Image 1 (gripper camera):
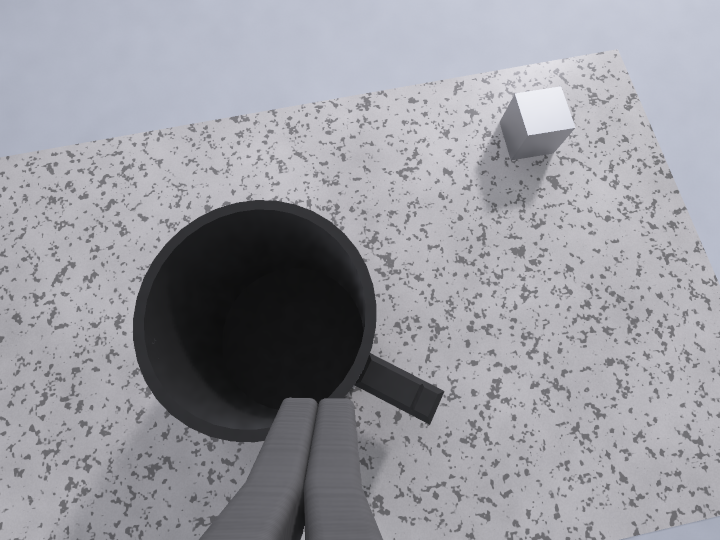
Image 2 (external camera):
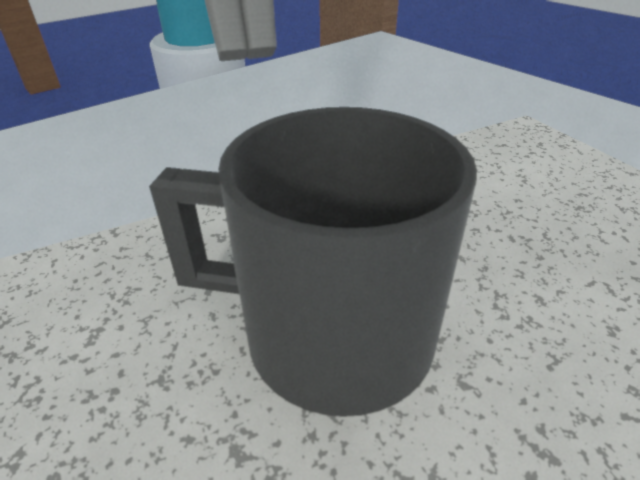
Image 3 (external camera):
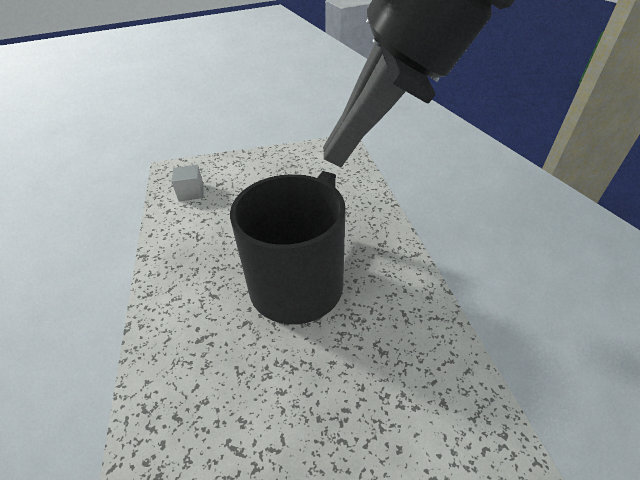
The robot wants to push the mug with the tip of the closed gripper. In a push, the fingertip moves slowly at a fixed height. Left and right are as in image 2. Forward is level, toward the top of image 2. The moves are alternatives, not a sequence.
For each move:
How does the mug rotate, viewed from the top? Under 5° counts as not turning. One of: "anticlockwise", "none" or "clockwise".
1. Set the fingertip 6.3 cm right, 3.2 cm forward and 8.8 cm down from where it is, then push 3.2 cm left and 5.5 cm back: clockwise
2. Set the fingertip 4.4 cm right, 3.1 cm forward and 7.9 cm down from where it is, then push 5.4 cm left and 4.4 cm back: anticlockwise
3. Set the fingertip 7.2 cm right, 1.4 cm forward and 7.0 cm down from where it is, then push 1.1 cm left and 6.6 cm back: clockwise
